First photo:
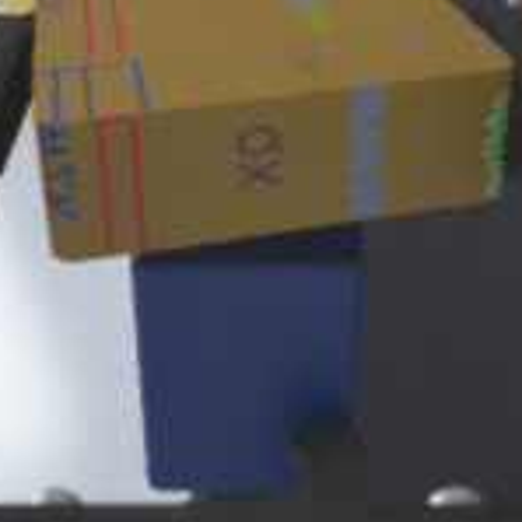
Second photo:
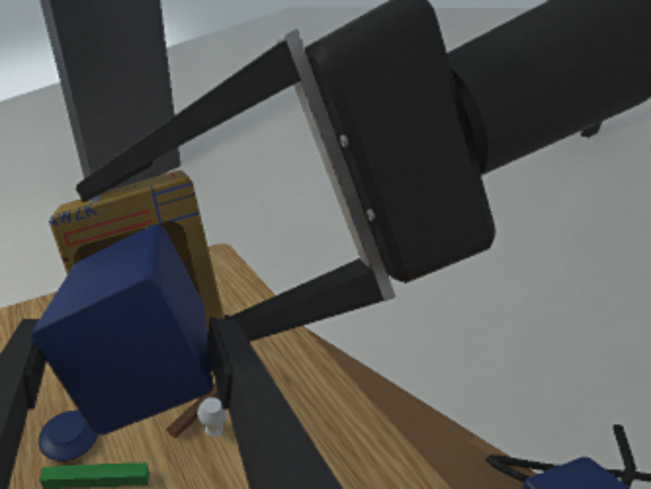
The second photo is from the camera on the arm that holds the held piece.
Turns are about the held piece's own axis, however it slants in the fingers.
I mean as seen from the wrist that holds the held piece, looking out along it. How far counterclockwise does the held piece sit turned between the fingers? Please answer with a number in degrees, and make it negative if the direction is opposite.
28.0
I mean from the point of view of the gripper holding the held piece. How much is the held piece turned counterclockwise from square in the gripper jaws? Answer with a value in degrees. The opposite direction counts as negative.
28.0
